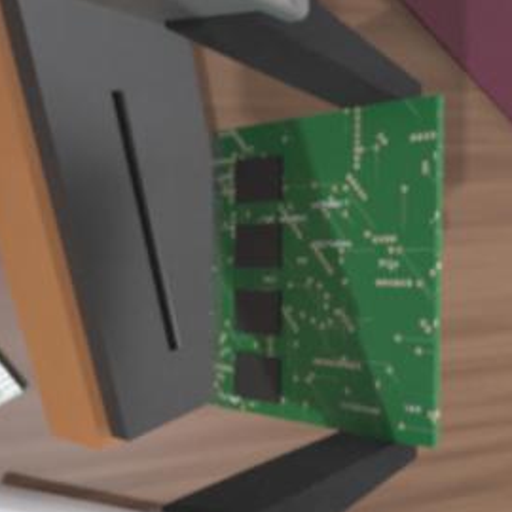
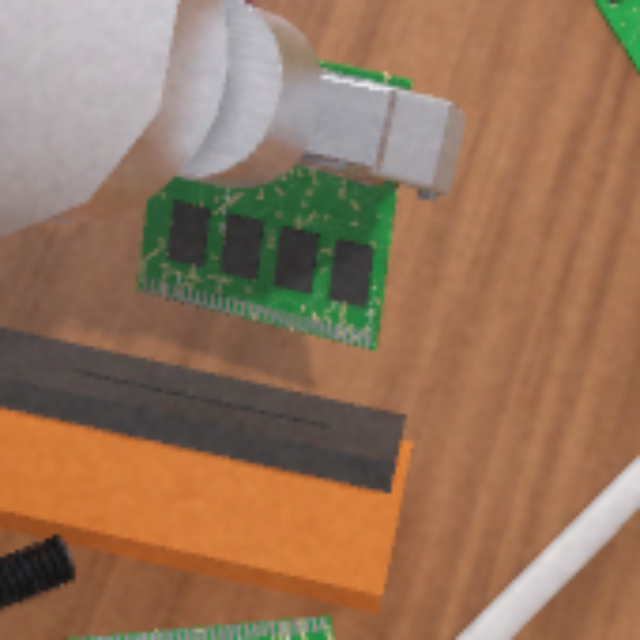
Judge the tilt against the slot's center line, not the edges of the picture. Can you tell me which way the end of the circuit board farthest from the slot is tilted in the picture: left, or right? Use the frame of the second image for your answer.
Left
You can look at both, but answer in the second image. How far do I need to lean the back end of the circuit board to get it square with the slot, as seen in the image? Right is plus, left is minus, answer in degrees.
3.4°
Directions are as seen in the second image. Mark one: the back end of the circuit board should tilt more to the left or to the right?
right
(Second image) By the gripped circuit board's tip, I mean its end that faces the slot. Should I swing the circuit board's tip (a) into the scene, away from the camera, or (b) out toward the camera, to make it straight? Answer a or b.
b
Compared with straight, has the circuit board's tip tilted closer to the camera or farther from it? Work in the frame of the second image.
Farther from the camera.
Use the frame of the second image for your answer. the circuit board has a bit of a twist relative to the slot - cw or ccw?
cw
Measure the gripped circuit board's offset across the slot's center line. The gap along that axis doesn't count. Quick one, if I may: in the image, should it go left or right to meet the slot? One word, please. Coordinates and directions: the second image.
left
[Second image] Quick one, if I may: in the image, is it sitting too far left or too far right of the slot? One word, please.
right
